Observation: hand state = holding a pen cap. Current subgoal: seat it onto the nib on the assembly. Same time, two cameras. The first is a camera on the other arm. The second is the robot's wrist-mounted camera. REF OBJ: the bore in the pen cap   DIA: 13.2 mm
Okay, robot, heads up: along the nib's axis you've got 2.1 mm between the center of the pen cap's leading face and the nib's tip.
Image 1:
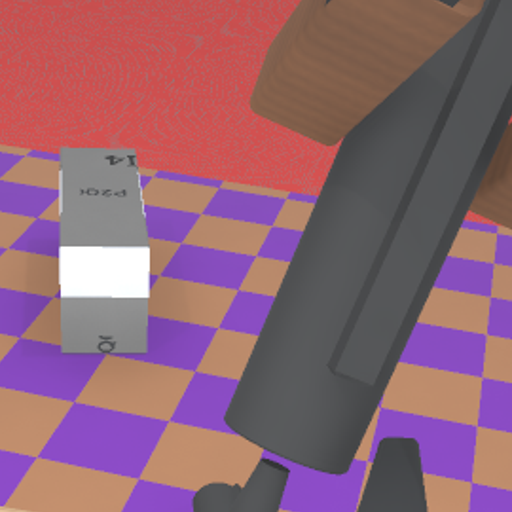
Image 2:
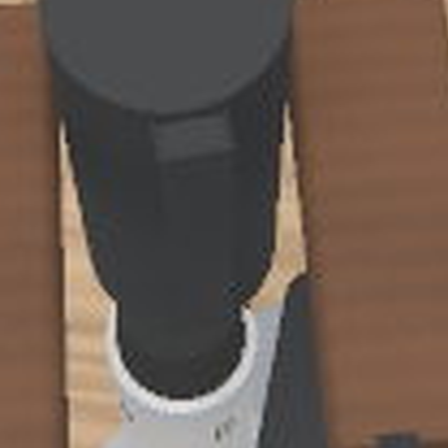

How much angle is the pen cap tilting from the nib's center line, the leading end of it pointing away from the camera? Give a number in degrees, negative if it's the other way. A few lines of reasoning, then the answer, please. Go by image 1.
If it were straight, the pen cap would be seen about 80° from end-on
It's seen about 80° from end-on
Its back end leans 80 - 80 = 0°
Final answer: 0

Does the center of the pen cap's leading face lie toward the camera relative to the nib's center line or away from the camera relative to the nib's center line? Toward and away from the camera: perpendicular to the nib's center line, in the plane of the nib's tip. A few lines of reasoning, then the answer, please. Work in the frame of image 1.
Image 1: leading end at [284, 445], nib at [275, 464]
Image 2: leading end at [181, 237], nib at [175, 270]
Let g be the gap along the axis, d the offset away from image 1's camera, and s the offset to the right in image 1
s ≈ 0.1 mm
In image 1 it looks 2.4 mm out along the axis: 0.98 g + 0.19 d = 2.4
In image 2 it looks 2.6 mm out along the axis: 0.26 g + 0.93 d - 0.27 s = 2.6
Solving: g = 2.0 mm, d = 2.3 mm
Final answer: Away

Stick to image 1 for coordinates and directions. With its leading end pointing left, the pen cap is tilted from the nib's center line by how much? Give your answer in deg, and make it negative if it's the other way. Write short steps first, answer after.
Leading end at [284, 445]
30 mm back along its center line: [395, 196]
If it were straight, that would be at [395, 196]
The difference has a component of 0.5 px right
At about 9.22 px/mm, that's 0.5 / 9.22 = 0.1 mm
Its back end leans asin(0.1 / 30) = 0° that way
Final answer: 0
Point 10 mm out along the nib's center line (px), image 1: [311, 384]
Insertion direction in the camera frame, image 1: [-0.38, 0.90, 0.22]
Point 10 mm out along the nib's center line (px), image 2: [172, 236]
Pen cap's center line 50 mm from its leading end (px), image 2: [166, 7]
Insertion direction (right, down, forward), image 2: [0.05, 0.38, 0.92]
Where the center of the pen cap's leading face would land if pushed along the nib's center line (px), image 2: [182, 244]
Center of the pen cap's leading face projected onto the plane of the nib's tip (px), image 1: [277, 462]
